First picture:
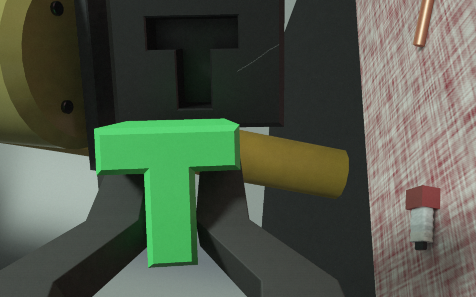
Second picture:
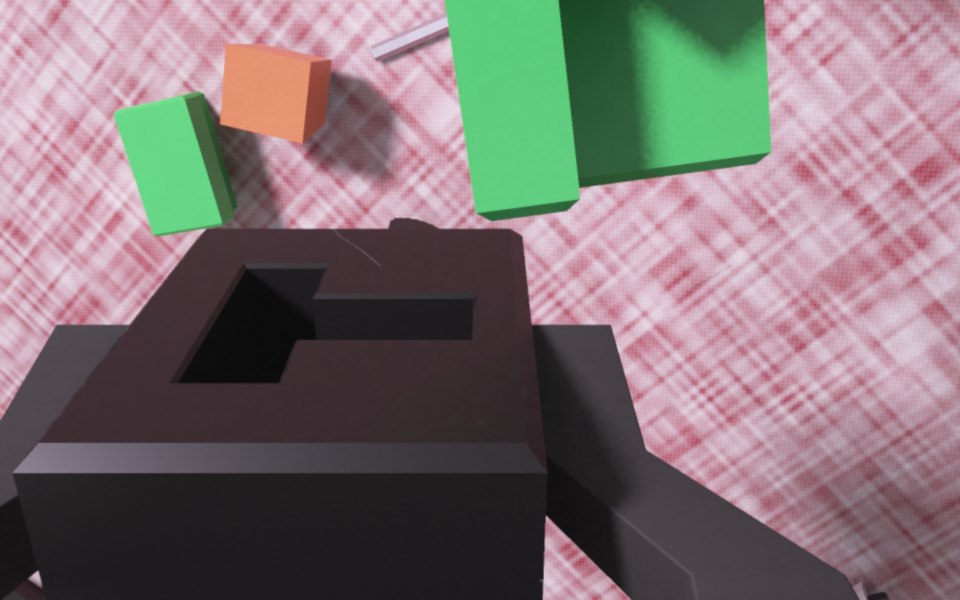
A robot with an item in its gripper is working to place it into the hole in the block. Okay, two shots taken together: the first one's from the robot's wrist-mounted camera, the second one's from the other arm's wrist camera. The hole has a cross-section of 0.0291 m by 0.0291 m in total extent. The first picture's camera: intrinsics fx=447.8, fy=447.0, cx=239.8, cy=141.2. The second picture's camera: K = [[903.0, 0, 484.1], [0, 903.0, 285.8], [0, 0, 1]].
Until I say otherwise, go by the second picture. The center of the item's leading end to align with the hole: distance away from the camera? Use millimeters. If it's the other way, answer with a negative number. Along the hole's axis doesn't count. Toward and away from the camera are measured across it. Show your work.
Tip at [617, 175], hole at [344, 315]
Gap along the axis ≈ 17.6 mm
Pushed straight in, it lands at [607, 330]
Its miss has a component of 16.4 px closer to the camera
Scale that way ≈ 4.06 px/mm
Offset = 16.4 / 4.06 = 4.0 mm
Answer: 4.0

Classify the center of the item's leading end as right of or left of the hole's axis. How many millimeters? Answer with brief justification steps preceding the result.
Tip at [617, 175], hole at [344, 315]
Gap along the axis ≈ 17.6 mm
Pushed straight in, it lands at [607, 330]
Its miss has a component of 263.5 px right
Scale that way ≈ 8.98 px/mm
Offset = 263.5 / 8.98 = 29.3 mm
Answer: 29.3 mm right

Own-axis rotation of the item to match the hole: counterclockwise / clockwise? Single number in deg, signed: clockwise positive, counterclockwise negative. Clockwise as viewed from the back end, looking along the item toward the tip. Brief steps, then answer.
Across its tip, its midline runs from [491, 192] to [745, 157]
Matched to the hole, that would run from [491, 192] to [745, 157]
So it's rolled about 0°
Answer: 0

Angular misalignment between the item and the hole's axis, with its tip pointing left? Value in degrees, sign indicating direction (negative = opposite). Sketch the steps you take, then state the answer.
Tip at [617, 175]
10 mm back along its center line: [607, 75]
If it were straight, that would be at [623, 76]
The difference has a component of 14.1 px left
At about 10.24 px/mm, that's 14.1 / 10.24 = 1.4 mm
Its back end leans asin(1.4 / 10) = 8° that way, so its tip points right
Answer: -8

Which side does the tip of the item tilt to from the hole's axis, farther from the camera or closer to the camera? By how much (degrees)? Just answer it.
7 deg closer

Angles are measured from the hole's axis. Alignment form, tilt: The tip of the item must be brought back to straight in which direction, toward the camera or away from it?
The tip must be brought back 7° away from the camera.
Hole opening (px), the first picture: [193, 63]
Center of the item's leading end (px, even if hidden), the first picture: [177, 167]
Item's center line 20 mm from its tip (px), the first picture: [175, 178]
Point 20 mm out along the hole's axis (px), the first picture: [184, 67]
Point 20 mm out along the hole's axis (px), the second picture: [331, 142]
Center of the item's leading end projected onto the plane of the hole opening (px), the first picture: [185, 152]
